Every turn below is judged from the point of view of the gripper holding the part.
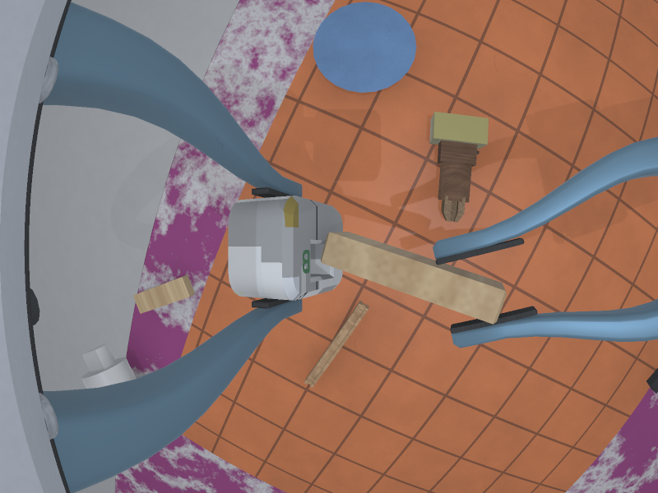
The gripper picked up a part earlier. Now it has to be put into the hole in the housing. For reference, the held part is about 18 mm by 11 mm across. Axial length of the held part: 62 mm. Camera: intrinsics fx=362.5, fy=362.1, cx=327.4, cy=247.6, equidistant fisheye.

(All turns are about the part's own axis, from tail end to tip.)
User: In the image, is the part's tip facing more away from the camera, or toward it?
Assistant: Away
